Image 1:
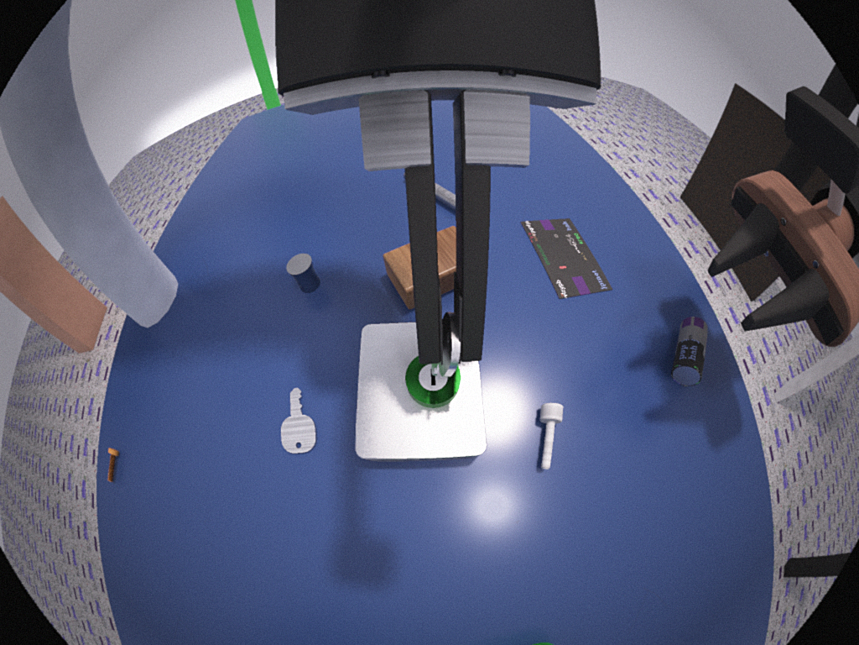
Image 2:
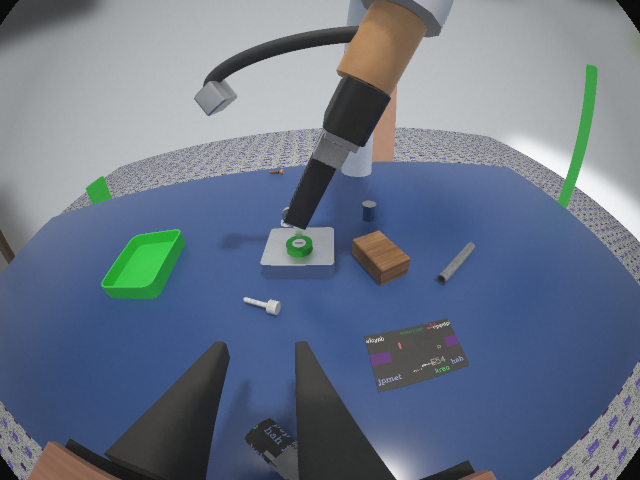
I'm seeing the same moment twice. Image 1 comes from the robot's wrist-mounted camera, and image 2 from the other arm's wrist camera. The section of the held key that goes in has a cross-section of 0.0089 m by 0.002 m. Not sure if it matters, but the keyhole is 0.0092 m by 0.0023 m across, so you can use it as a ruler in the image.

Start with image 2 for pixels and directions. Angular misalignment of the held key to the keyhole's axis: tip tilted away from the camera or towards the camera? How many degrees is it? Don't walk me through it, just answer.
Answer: 11.4 deg away
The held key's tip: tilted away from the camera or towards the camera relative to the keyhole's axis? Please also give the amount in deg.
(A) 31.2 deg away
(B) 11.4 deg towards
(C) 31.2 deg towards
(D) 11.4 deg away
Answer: D
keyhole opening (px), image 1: [433, 377]
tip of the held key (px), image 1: [433, 370]
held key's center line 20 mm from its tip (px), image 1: [442, 355]
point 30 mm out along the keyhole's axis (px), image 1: [432, 354]
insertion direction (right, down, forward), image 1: [0.03, 0.49, 0.87]
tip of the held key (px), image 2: [299, 237]
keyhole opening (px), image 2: [299, 243]
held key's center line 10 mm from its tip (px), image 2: [297, 231]
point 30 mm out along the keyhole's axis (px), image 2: [296, 219]
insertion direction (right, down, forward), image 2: [0.05, 0.80, 0.60]
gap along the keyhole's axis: 7.8 mm
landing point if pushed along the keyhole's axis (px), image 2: [299, 243]
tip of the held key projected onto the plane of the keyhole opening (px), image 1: [433, 375]
